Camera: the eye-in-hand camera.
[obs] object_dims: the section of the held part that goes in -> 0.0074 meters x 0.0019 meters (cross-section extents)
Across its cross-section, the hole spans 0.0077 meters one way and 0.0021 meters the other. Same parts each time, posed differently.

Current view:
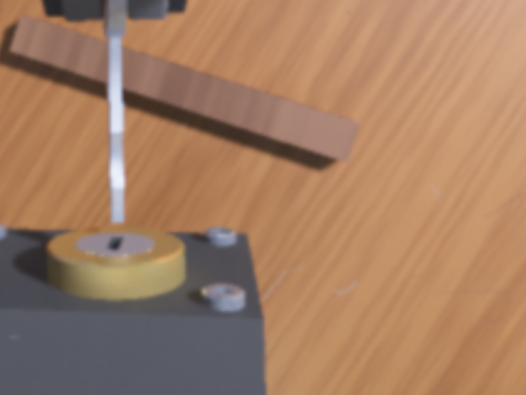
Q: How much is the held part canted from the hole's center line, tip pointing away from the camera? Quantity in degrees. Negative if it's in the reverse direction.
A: 0
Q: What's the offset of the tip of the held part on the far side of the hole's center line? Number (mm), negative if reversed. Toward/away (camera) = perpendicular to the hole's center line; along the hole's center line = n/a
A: 3.3
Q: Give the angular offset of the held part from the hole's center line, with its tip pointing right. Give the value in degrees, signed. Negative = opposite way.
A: 0

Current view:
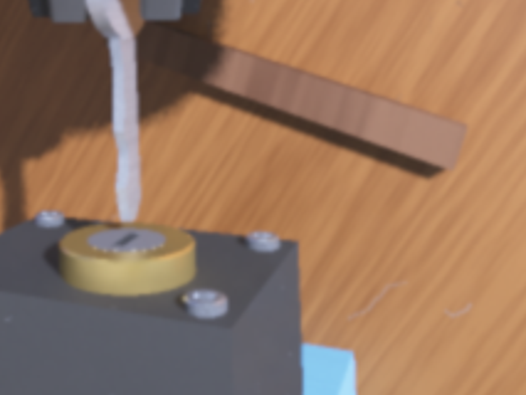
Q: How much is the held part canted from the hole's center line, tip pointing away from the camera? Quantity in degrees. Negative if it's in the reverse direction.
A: 1
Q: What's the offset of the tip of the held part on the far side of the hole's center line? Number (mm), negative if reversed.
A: 2.2
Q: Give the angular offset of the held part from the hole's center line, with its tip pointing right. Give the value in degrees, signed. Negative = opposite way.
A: 0

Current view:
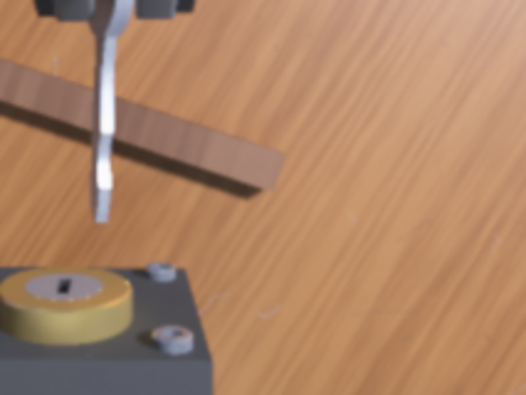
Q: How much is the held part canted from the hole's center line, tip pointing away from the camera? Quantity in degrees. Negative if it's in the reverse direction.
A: 0
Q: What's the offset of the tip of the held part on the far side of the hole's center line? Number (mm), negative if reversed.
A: 0.6
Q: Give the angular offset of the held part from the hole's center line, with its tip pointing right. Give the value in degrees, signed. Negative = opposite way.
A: -2

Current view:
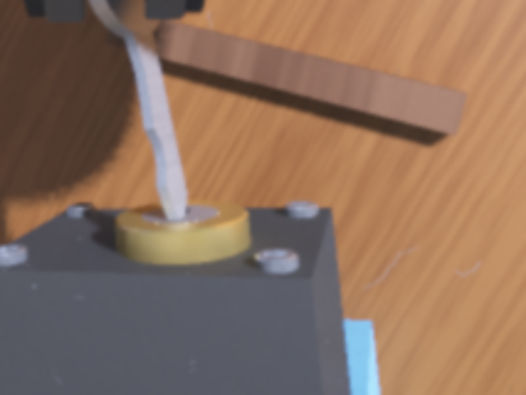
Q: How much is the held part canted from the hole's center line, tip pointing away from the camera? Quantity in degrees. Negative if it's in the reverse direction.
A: -1
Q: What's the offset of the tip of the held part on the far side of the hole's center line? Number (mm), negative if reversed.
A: -4.1
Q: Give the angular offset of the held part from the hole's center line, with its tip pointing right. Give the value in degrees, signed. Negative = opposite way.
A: 7

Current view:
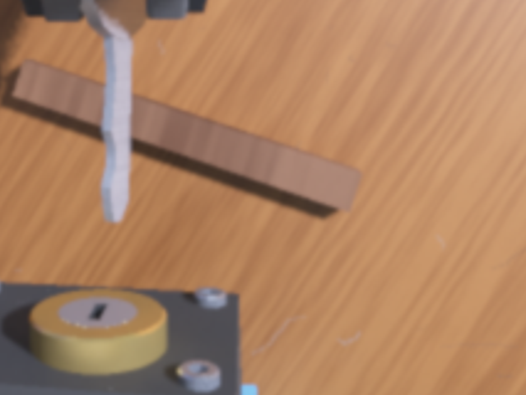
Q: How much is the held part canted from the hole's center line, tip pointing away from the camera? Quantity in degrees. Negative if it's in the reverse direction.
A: 1
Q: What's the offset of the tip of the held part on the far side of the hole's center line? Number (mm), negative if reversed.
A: 2.2
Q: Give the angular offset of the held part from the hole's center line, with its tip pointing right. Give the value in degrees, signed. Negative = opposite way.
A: -3

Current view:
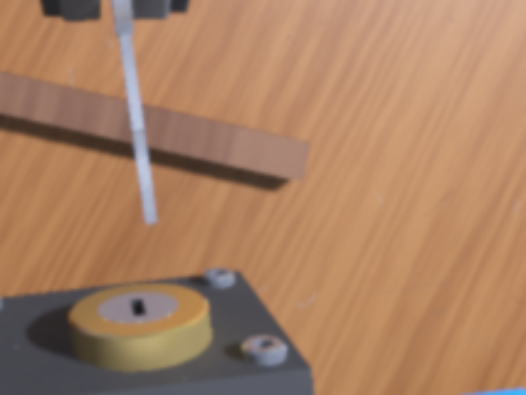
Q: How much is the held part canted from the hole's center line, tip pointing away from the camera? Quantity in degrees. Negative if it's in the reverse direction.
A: -5
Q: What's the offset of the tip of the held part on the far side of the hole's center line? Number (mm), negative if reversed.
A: 1.0
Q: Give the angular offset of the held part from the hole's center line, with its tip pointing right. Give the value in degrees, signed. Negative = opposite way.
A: 2
